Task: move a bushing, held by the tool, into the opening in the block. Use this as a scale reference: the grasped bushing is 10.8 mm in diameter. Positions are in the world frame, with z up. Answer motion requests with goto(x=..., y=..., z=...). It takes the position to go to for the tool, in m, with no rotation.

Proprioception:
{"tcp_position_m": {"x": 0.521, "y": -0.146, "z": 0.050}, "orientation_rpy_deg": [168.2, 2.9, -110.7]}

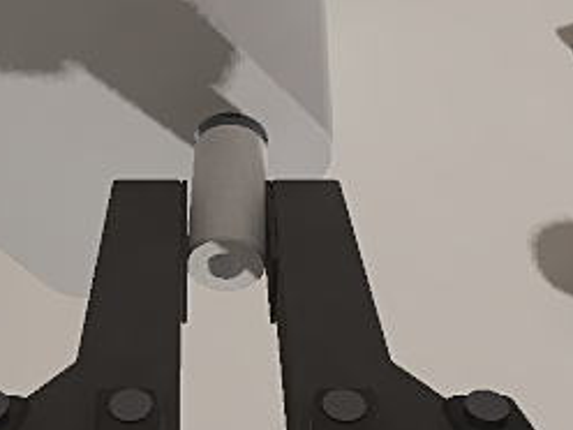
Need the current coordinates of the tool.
{"x": 0.521, "y": -0.146, "z": 0.050}

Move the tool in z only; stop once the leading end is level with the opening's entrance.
goto(x=0.521, y=-0.146, z=0.047)

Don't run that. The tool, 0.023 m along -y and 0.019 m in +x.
goto(x=0.540, y=-0.169, z=0.050)
